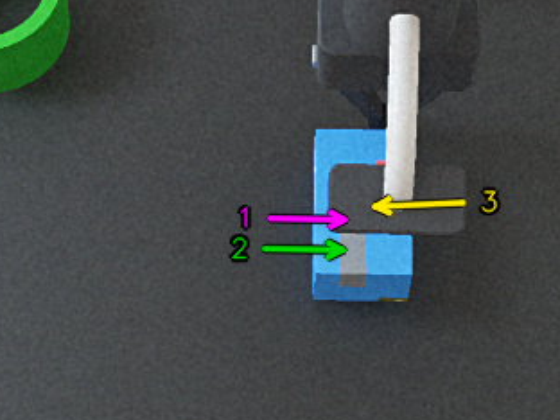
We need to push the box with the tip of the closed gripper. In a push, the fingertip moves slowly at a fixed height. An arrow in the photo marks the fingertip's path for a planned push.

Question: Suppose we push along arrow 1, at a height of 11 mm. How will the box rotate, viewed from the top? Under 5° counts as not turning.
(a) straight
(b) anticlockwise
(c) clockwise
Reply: a
